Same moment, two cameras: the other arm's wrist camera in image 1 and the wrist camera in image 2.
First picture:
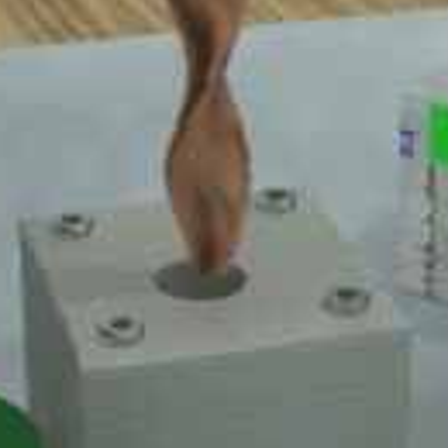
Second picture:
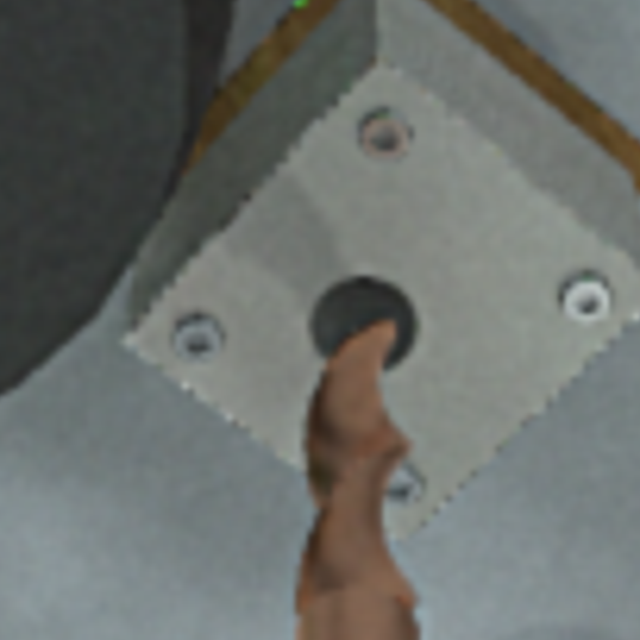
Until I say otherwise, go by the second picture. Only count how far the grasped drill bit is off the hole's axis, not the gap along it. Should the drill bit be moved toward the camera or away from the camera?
toward the camera

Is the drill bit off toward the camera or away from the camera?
away from the camera

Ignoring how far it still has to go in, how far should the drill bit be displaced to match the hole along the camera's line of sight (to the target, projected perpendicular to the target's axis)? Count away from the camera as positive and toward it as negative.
-1.5 mm
